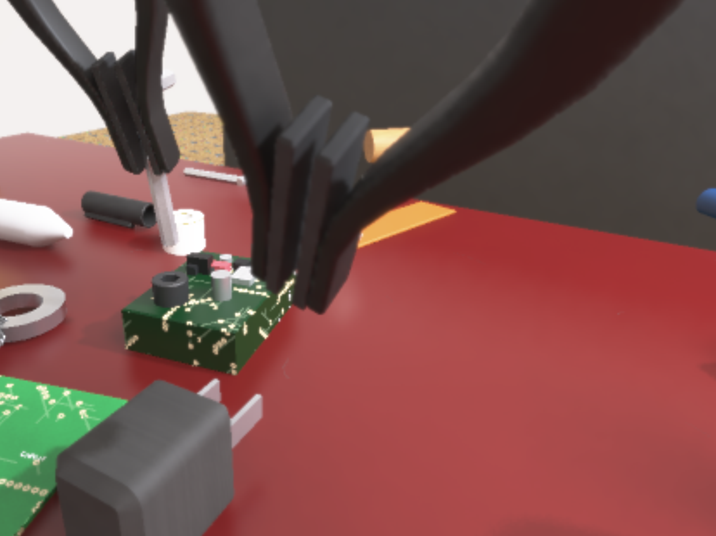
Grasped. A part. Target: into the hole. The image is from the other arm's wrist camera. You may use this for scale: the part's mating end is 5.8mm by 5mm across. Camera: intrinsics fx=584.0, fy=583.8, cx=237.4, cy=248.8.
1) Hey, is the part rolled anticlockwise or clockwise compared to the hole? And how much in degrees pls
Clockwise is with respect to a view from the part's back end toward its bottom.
Can't tell exactly from this view: probably between 26° clockwise and 19° anticlockwise. A closer look or another angle would help.
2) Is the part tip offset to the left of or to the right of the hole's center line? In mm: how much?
Right, 1.3 mm
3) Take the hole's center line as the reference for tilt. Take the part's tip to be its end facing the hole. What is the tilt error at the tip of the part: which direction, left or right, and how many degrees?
Right, 7°
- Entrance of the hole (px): (169, 277)
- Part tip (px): (171, 243)
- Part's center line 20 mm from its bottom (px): (158, 186)
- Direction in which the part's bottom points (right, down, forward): [0.14, 0.89, 0.43]
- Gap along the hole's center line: 11.5 mm
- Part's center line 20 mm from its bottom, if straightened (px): (166, 184)
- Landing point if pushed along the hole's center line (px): (173, 275)
